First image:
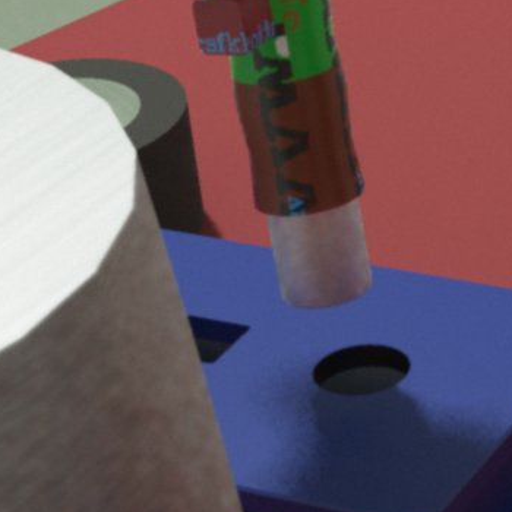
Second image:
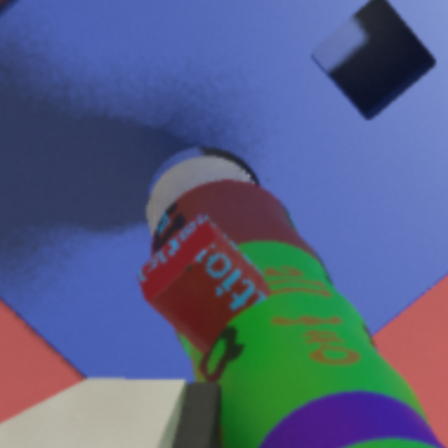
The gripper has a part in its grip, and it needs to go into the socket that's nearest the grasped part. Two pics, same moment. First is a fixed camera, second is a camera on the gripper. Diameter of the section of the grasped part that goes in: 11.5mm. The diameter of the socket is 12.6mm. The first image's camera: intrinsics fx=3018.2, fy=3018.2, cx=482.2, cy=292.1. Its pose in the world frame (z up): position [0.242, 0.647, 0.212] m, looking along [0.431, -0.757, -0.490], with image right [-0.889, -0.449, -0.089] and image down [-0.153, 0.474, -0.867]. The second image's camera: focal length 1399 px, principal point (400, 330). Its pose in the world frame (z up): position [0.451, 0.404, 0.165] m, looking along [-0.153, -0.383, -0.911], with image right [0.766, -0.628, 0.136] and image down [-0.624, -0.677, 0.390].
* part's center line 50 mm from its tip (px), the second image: (315, 424)
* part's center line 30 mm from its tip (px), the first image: (285, 64)
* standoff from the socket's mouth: 12.5 mm
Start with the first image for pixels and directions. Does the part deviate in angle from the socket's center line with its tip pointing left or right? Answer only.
right
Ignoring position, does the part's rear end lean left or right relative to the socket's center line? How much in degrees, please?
left, 3°
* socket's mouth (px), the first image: (361, 369)
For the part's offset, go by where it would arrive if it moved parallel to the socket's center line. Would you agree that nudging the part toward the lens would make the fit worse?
Yes
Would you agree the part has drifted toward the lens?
Yes
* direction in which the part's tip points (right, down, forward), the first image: [0.15, 0.92, 0.37]
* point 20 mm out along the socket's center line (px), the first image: (344, 231)
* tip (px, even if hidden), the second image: (204, 210)
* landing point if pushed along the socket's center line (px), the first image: (338, 376)
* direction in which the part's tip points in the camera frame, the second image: [-0.28, -0.37, 0.88]
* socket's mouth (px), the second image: (206, 202)
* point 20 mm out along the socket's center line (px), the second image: (207, 265)
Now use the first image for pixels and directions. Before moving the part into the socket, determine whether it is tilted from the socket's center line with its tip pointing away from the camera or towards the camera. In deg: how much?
towards, 8°
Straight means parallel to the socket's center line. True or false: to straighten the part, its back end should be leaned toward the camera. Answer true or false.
true
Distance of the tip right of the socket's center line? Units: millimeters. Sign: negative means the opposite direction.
-3.0
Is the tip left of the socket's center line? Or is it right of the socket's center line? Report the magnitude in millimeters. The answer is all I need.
left, 3.0 mm
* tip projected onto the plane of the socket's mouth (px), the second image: (203, 174)
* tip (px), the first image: (327, 291)
